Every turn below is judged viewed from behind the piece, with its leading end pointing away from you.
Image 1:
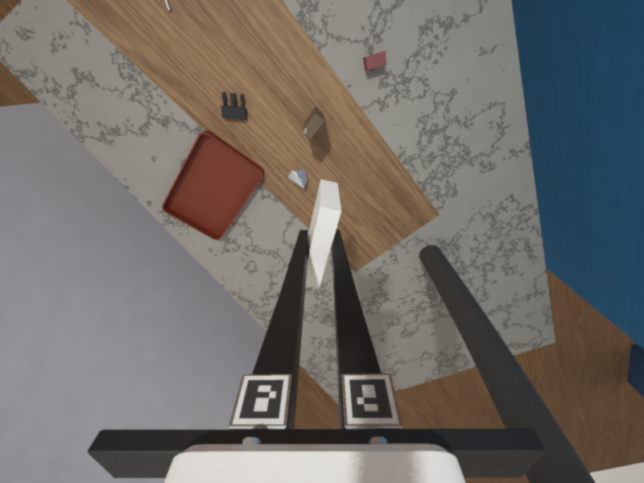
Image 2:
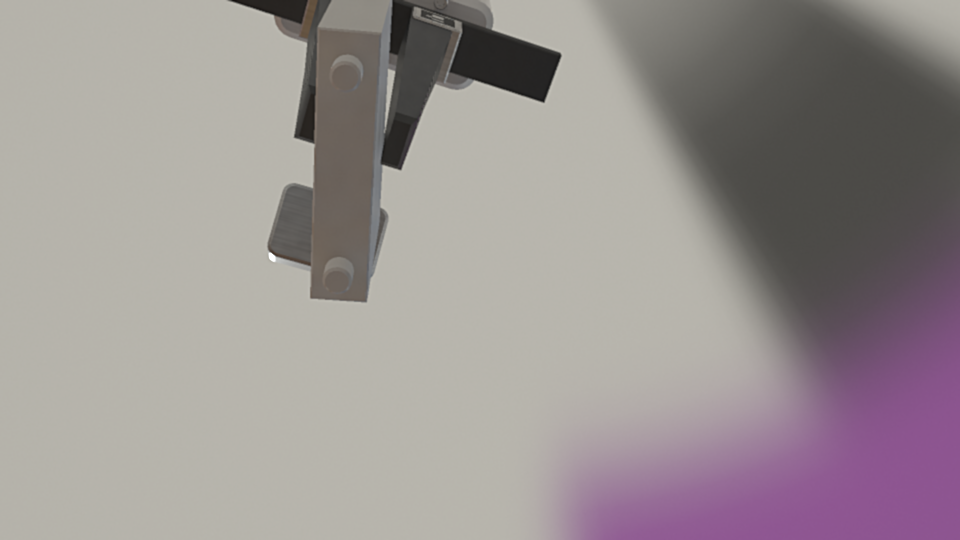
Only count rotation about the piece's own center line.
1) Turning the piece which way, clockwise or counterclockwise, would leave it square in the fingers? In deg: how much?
Counterclockwise, 13°
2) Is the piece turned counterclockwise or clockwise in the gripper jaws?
Clockwise
